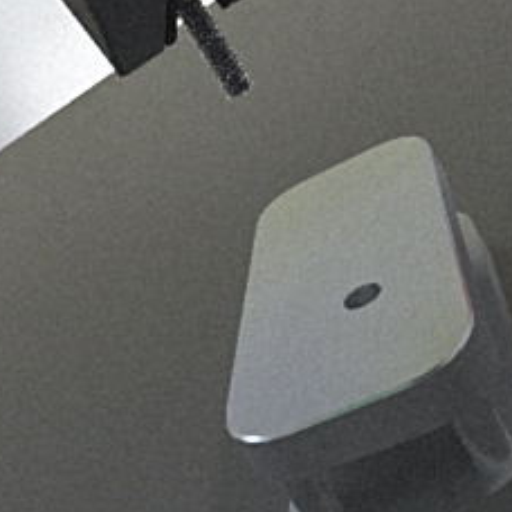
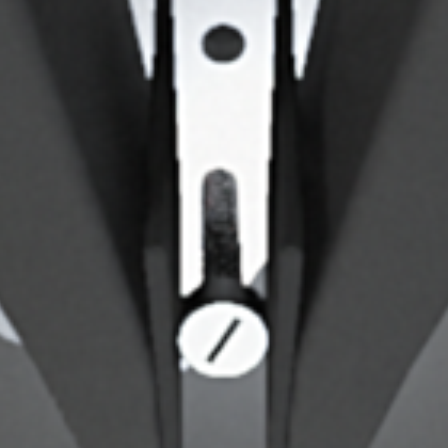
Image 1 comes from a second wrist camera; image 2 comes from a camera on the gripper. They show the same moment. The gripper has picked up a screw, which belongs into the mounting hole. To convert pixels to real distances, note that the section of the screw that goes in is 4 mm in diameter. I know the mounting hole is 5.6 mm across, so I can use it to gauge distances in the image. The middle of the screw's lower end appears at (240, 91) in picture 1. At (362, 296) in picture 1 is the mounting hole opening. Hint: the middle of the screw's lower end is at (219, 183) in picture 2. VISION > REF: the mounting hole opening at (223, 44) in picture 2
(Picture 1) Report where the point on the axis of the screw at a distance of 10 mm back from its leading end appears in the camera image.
(200, 25)

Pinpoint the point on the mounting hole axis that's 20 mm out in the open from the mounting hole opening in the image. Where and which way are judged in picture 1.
(288, 173)

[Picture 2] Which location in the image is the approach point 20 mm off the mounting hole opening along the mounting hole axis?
(223, 120)

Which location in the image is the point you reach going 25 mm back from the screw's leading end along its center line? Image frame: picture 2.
(222, 323)

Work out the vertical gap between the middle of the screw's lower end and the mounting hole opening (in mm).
32.3 mm

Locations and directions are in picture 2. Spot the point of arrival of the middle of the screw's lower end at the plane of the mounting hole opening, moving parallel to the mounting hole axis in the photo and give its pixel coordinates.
(219, 49)

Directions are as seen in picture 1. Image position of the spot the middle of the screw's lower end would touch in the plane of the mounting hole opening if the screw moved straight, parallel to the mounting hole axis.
(362, 293)

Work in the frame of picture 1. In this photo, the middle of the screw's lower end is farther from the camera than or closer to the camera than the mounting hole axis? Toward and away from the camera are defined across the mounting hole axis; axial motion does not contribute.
Farther

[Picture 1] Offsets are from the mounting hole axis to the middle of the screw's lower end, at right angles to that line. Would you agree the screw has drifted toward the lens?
No

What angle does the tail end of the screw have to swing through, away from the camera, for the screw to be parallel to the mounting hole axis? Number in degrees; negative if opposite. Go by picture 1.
2

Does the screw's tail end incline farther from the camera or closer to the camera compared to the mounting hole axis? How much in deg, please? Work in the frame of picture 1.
Closer, 2 degrees
